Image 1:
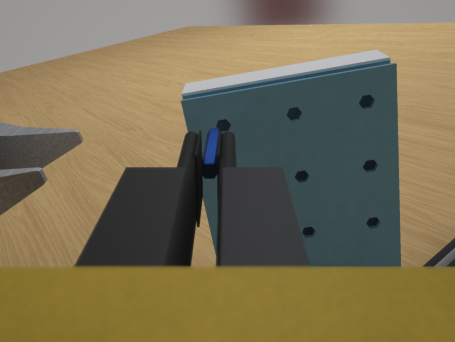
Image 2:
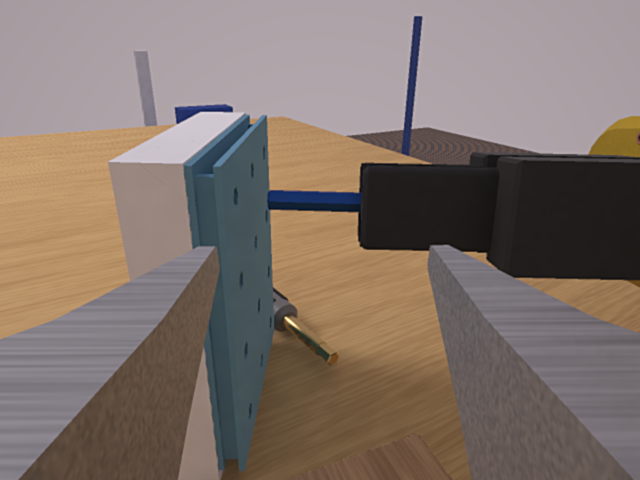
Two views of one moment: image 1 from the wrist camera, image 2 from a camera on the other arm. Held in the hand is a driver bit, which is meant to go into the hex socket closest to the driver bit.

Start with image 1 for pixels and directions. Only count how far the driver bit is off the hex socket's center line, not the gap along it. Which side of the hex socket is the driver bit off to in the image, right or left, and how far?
Left, 3.1 mm

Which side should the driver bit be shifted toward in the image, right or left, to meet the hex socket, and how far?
Right, 3.1 mm

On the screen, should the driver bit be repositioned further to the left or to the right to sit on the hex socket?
It should be repositioned further to the right.

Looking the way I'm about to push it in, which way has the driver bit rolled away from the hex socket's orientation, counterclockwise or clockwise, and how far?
Clockwise, 10°.

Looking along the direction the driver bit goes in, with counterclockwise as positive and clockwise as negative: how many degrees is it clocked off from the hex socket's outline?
-10°
